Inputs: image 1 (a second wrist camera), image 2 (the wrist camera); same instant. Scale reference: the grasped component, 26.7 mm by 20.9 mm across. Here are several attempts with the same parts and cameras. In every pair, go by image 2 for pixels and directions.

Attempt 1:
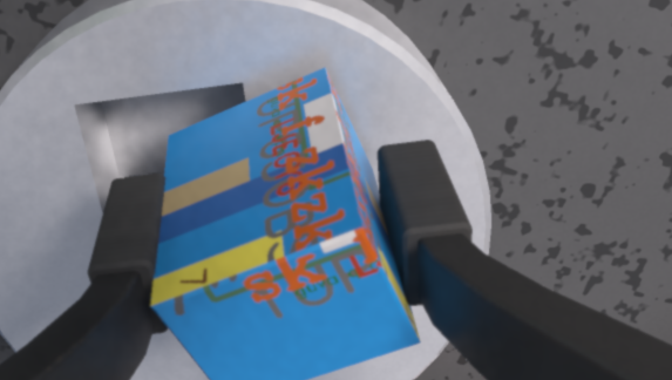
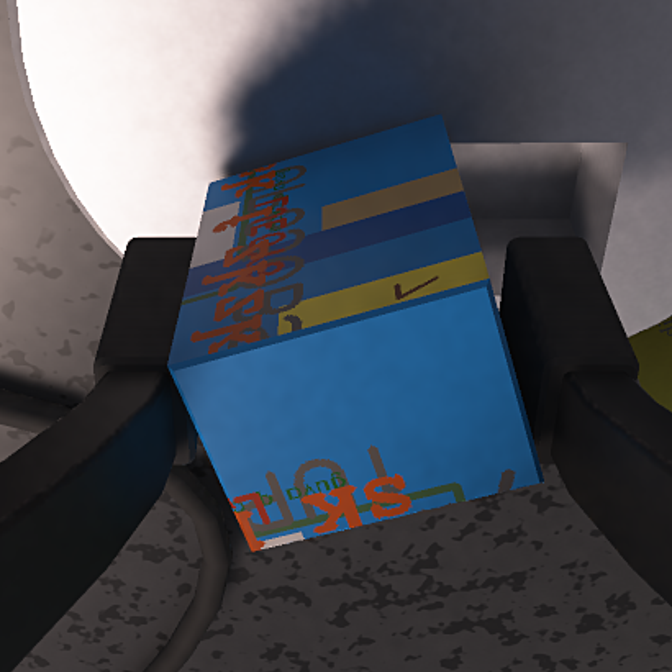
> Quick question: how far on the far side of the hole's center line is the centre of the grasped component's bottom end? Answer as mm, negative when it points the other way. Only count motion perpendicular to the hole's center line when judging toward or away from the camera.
-4
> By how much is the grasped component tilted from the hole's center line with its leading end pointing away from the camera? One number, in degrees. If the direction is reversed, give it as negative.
+9
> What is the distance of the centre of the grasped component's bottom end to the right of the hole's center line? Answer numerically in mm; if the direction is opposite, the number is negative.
-16

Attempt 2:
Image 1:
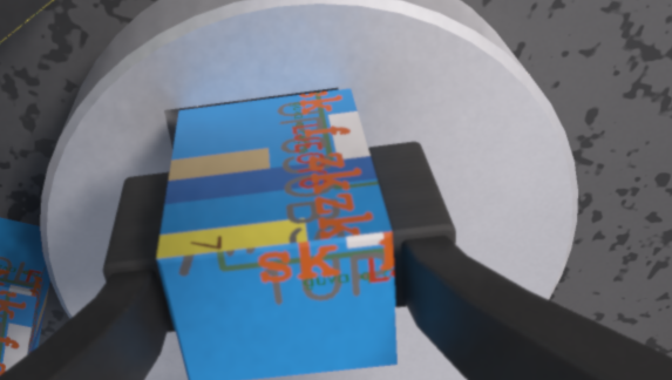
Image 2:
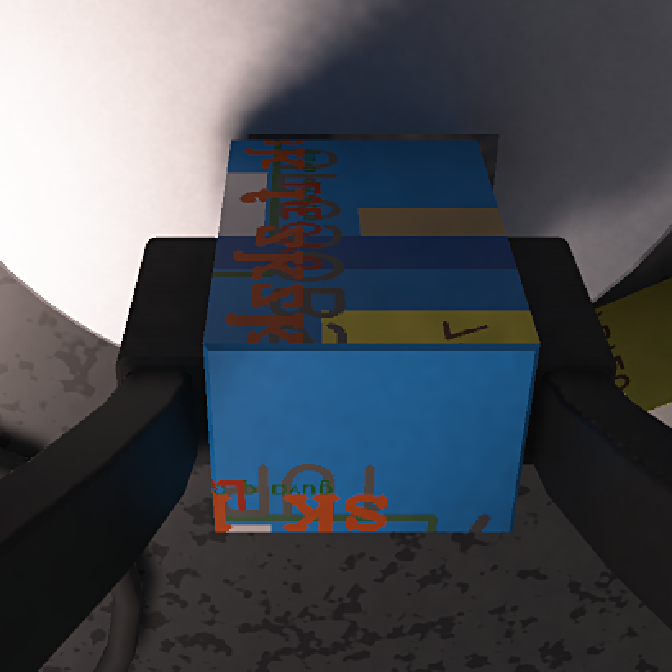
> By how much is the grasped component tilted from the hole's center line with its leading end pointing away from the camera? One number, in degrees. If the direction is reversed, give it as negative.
0
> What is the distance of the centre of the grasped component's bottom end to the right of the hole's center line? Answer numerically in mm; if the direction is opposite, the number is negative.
-2

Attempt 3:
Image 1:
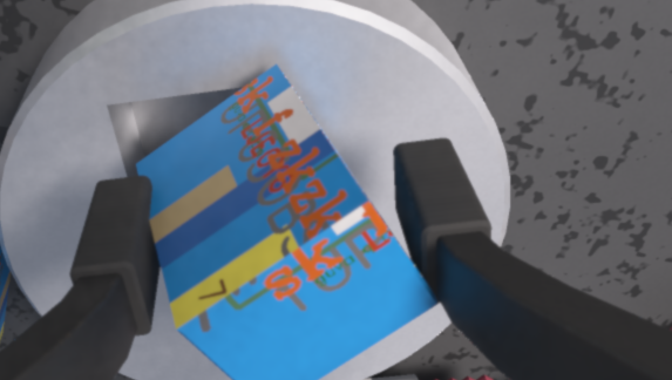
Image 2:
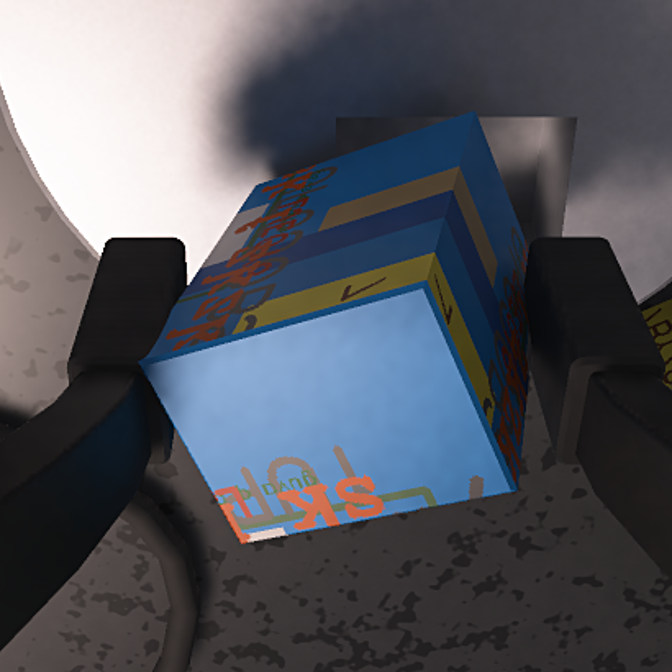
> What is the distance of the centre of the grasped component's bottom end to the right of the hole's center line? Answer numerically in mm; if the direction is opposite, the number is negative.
-7

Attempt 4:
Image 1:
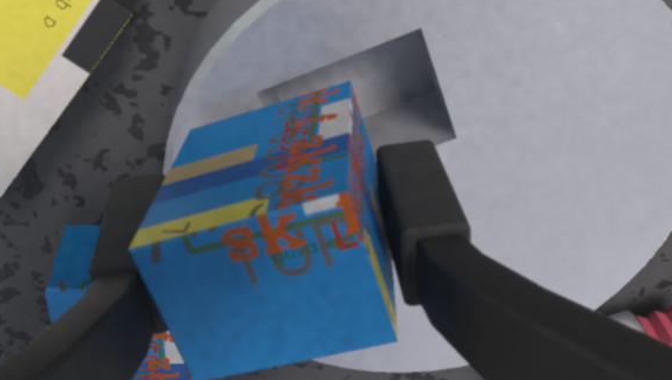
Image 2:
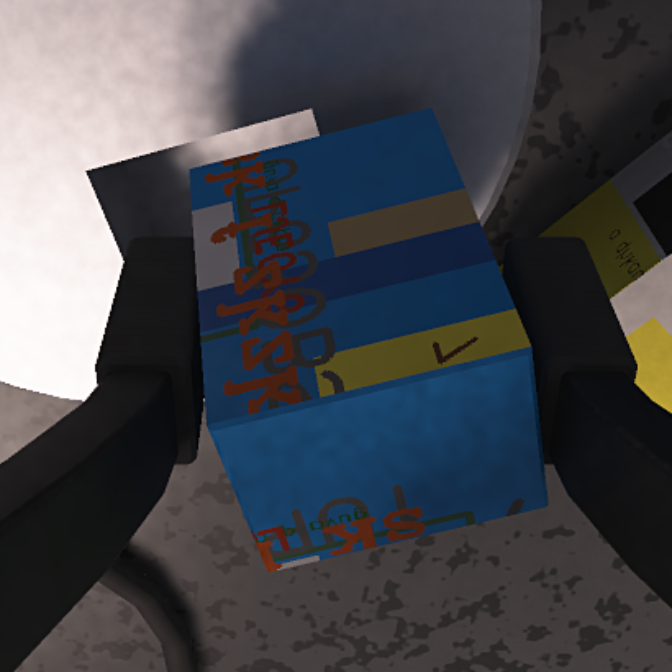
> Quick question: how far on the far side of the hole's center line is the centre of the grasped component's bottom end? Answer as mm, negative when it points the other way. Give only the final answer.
-4
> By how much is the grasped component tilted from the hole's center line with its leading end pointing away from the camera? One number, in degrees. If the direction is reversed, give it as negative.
-9
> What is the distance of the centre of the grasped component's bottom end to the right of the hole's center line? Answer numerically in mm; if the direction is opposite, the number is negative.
+12
